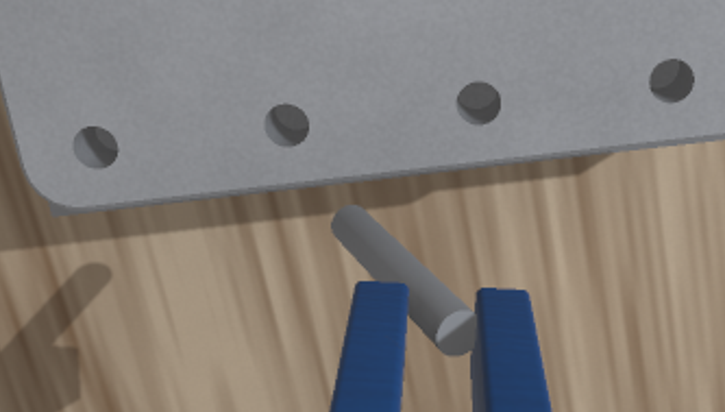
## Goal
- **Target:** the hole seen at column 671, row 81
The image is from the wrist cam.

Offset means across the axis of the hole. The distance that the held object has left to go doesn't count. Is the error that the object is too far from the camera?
Yes
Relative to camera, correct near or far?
Near
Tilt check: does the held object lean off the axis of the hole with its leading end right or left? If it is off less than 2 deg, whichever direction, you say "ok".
Left
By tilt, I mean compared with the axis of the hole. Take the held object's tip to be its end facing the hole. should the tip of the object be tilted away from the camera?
yes
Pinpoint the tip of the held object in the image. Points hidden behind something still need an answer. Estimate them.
x=350, y=223
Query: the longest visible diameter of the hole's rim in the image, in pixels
46 px
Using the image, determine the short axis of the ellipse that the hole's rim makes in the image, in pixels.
43 px
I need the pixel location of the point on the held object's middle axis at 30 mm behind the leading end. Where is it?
x=441, y=315
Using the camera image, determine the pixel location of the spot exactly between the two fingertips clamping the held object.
x=439, y=325
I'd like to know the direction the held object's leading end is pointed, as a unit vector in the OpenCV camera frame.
[-0.44, -0.28, 0.85]
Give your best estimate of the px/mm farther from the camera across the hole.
7.1
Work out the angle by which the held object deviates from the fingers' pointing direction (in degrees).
25 deg
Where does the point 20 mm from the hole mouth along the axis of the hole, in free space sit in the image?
x=711, y=120
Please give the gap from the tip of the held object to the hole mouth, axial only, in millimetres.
3.4 mm
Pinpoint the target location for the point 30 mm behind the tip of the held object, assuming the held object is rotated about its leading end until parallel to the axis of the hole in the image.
x=324, y=326
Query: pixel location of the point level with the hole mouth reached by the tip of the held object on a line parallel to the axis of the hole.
x=352, y=214
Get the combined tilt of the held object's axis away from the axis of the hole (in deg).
25 deg
